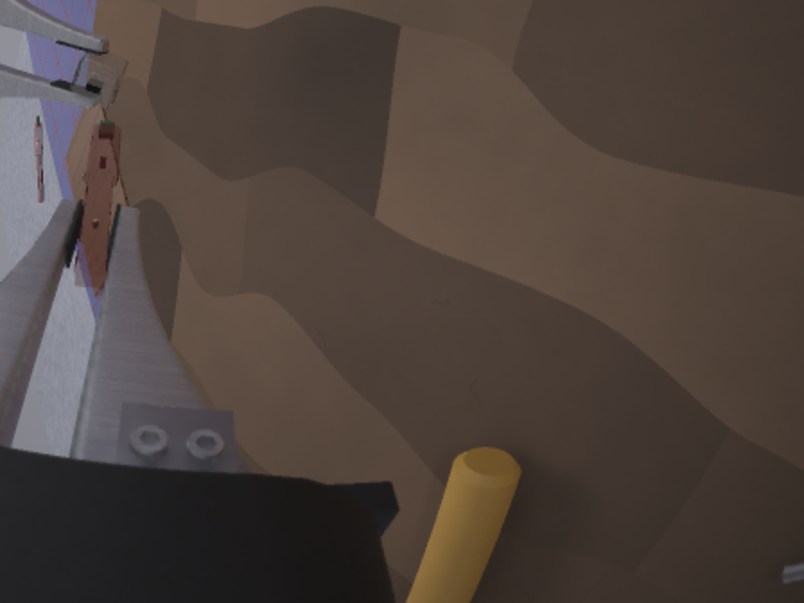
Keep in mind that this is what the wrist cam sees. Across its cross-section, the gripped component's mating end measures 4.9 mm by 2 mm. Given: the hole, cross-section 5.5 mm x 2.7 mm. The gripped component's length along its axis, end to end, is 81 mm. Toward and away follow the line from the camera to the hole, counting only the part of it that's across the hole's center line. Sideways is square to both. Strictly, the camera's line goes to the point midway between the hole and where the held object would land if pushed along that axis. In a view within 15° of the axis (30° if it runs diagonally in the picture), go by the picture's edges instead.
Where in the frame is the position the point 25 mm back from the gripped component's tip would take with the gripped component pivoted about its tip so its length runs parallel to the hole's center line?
[96, 155]
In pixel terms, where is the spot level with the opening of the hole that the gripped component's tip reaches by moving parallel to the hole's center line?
[113, 106]
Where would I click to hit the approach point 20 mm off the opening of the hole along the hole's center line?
[83, 108]
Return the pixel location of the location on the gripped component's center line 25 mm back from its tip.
[103, 159]
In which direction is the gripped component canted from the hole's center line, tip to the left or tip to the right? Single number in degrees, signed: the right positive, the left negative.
-5
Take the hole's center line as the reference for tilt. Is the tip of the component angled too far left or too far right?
Too far left
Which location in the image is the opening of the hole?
[93, 89]
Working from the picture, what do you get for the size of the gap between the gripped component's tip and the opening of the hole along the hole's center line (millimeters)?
16.1
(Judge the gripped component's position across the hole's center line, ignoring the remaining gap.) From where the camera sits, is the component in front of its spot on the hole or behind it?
behind
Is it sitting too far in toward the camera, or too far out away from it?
Too far out away from it
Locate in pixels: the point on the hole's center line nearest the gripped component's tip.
[85, 104]
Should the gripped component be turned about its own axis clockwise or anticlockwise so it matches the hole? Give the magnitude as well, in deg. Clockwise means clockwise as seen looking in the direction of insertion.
Hard to tell from this view: probably between 38° clockwise and 4° clockwise. I'd look again from closer, or from another side.
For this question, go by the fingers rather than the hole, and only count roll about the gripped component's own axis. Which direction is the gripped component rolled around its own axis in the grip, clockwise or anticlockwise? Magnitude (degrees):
Hard to tell from this view: somewhere between 28° clockwise and 6° anticlockwise. A closer look or another angle would help.
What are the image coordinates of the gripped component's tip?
[107, 123]
